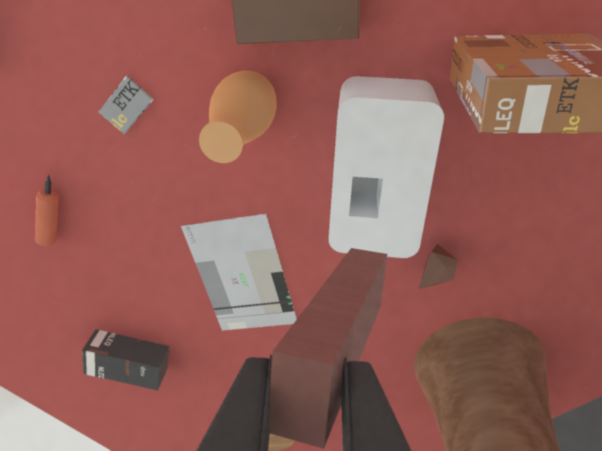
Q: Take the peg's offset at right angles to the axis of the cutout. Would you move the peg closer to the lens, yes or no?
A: Yes

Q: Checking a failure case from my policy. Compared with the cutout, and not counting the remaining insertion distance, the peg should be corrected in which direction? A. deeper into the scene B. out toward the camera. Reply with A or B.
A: B

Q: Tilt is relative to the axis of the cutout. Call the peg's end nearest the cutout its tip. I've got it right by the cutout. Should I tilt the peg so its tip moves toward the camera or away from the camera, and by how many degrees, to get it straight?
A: Tip toward the camera, 18°

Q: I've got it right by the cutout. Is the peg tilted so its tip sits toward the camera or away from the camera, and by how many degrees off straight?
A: Tip away from the camera, 18°

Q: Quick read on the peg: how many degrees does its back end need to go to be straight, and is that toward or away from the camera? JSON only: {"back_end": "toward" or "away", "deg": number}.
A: {"back_end": "away", "deg": 18}

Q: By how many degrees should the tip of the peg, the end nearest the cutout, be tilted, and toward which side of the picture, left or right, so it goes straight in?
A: 10° to the left
